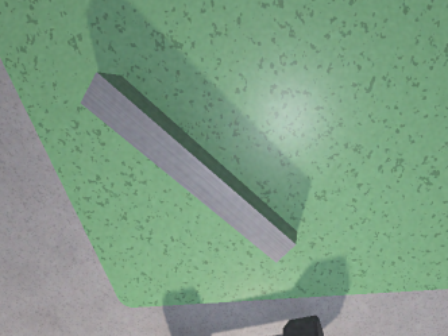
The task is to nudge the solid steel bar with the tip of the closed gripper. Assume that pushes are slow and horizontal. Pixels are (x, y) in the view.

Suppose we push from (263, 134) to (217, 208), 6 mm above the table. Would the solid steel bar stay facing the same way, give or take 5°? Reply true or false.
false
